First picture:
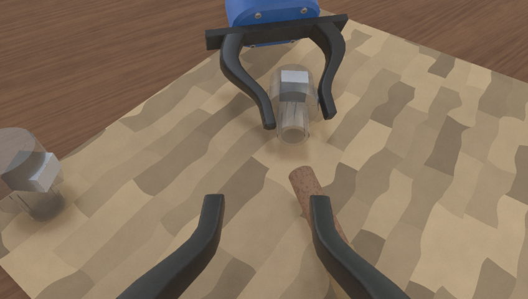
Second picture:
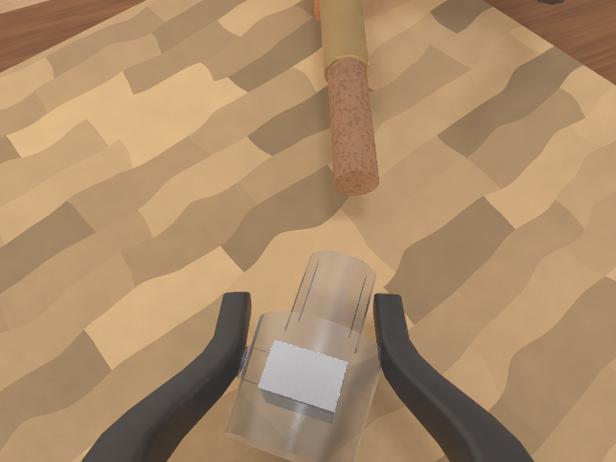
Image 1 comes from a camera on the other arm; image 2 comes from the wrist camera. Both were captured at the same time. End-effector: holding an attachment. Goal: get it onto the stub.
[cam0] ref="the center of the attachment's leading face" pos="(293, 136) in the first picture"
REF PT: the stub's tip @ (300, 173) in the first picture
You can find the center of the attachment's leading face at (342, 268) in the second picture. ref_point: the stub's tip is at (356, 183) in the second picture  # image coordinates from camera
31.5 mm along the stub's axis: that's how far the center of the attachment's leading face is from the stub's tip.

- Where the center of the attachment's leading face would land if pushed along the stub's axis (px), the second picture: (336, 185)
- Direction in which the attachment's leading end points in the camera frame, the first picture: [-0.03, 0.79, -0.61]
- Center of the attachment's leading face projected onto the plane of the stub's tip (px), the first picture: (310, 171)
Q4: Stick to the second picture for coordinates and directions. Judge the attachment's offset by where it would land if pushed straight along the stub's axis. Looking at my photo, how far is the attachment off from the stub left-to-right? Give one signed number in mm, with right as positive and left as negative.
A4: -7 mm
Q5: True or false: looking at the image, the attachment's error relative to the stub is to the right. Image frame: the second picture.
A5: False
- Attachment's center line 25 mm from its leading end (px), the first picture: (292, 110)
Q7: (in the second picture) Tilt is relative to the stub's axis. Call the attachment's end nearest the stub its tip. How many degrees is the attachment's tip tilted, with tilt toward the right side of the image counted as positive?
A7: 18.4°
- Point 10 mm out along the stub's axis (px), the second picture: (358, 208)
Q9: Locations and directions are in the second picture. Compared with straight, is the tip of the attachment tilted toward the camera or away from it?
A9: The tip is tilted 4.7° away from the camera.
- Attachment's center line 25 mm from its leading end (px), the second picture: (319, 342)
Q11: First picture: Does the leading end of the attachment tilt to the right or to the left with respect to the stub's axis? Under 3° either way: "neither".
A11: Left
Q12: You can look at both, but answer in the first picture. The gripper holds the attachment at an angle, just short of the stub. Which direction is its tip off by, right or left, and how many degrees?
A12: Left, 18.5 degrees
